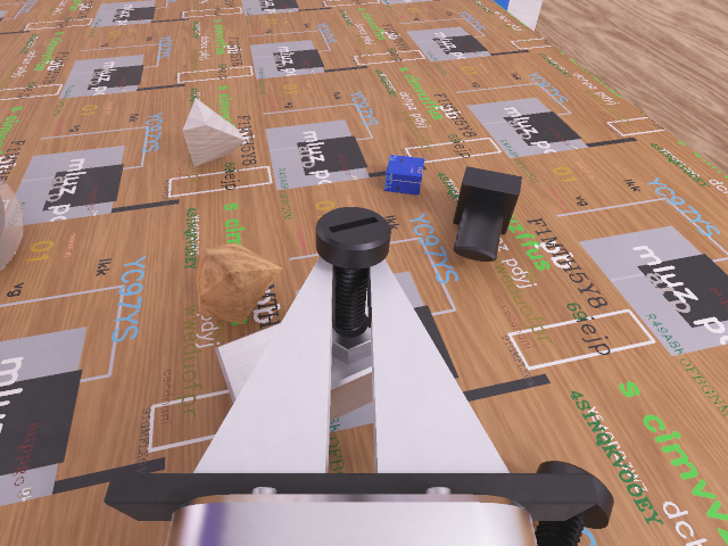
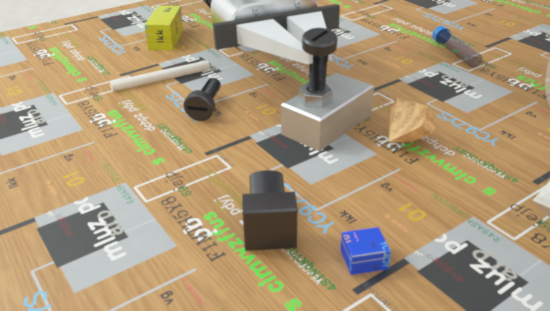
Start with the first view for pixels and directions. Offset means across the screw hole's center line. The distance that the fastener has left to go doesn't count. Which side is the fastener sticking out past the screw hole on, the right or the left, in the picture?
left

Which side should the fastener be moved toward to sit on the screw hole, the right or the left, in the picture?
right

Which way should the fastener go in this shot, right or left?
It should go right.

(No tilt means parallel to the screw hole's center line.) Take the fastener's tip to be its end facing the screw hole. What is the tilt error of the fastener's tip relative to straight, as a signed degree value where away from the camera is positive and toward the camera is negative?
-9°

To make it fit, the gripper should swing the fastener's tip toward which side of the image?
Right

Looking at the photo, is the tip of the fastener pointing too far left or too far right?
It's pointing too far left.
